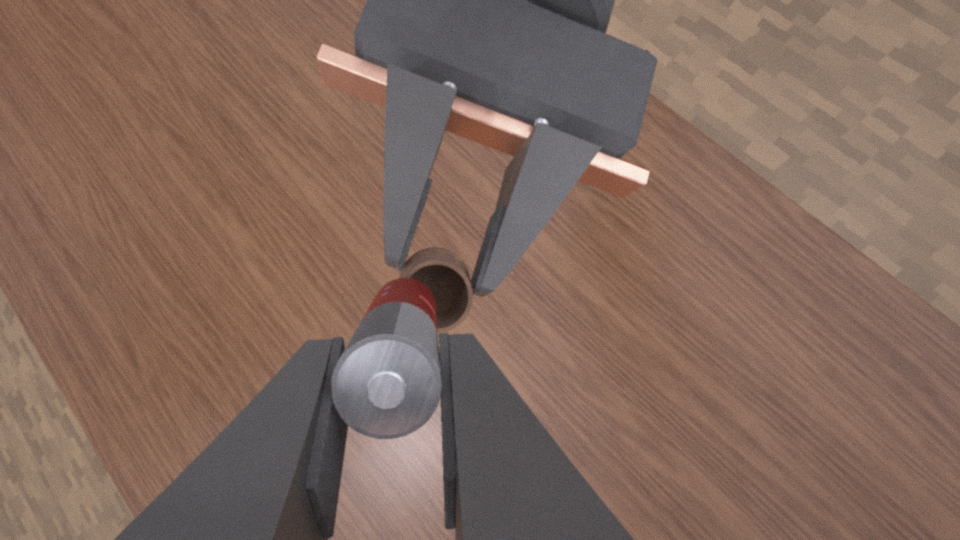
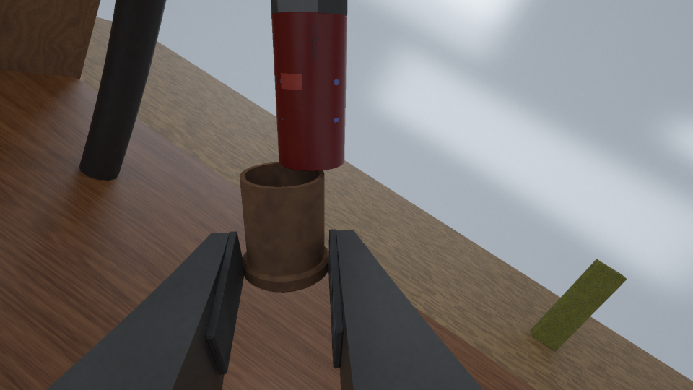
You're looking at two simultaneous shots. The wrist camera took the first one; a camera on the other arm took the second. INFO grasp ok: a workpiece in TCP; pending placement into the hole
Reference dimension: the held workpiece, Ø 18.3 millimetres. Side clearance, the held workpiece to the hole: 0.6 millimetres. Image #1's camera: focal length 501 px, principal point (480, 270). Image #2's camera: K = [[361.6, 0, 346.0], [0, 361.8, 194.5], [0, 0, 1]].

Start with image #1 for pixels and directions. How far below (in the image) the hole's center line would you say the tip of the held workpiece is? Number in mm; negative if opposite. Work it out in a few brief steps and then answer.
Tip at (404, 308), hole at (436, 296)
Gap along the axis ≈ 1.4 mm
Pushed straight in, it lands at (404, 307)
Its miss has a component of 9.9 px toward the bottom of the picture
Scale that way ≈ 3.31 px/mm
Offset = 9.9 / 3.31 = 3.0 mm
So: 3.0

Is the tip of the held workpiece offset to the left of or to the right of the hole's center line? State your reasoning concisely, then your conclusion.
Tip at (404, 308), hole at (436, 296)
Gap along the axis ≈ 1.4 mm
Pushed straight in, it lands at (404, 307)
Its miss has a component of 31.4 px left
Scale that way ≈ 3.38 px/mm
Offset = 31.4 / 3.38 = 9.3 mm
So: Left
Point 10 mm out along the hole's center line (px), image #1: (436, 303)
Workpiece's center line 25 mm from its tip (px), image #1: (399, 329)
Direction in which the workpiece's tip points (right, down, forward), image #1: [-0.10, -0.13, 0.99]
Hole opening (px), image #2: (282, 173)
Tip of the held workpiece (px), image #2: (312, 161)
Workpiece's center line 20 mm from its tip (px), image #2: (310, 87)
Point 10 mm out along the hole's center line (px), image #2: (280, 136)
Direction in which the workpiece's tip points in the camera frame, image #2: [-0.02, 0.93, 0.37]
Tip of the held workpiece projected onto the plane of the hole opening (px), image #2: (312, 166)

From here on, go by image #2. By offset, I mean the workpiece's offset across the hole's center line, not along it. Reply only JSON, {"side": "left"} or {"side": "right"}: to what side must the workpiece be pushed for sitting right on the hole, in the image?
{"side": "left"}

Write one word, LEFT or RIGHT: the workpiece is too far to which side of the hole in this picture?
RIGHT
